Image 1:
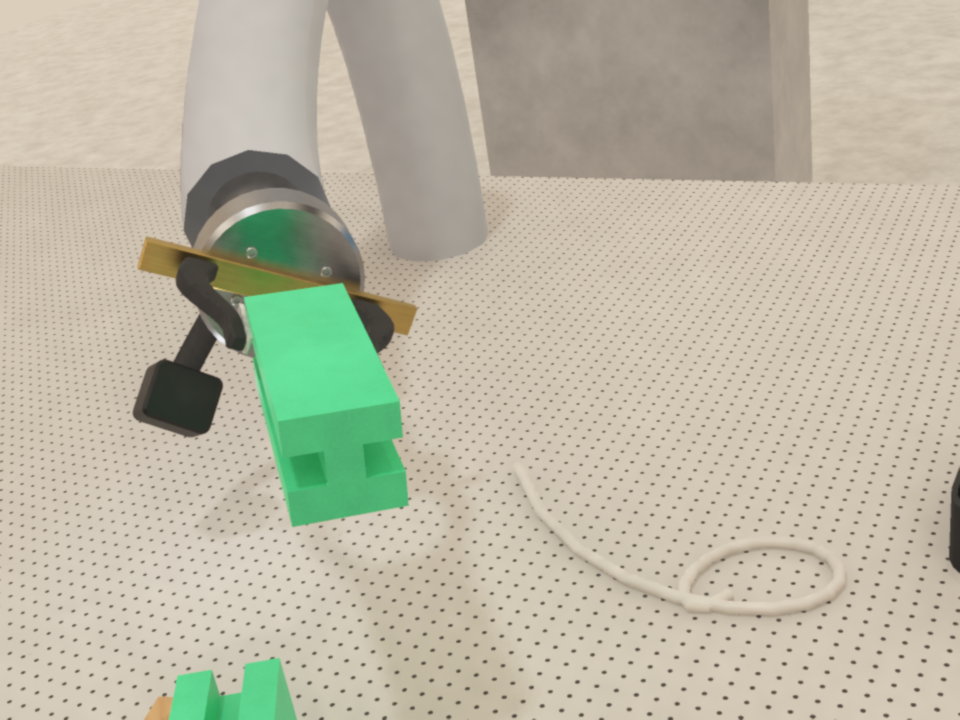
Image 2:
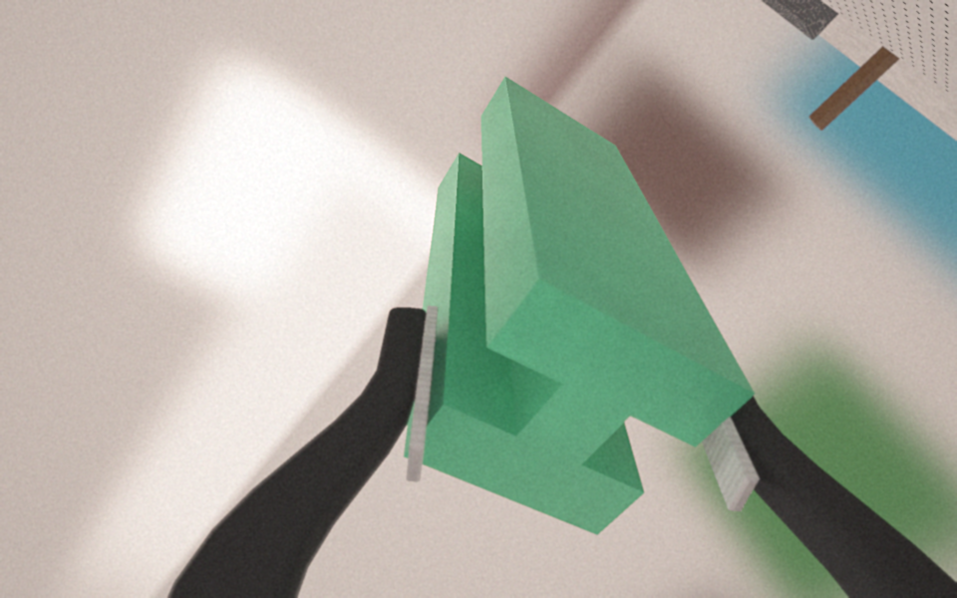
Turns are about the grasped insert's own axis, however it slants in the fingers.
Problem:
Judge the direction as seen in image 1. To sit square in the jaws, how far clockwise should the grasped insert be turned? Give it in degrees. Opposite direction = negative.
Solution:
+23.6

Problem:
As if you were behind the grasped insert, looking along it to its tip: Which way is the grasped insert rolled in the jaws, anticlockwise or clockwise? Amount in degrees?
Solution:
Clockwise, 23.6 deg

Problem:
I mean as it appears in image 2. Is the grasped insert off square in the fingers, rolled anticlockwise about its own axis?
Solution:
No

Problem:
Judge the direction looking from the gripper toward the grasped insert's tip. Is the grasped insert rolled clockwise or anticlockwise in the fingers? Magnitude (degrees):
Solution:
Clockwise, 23.6 deg
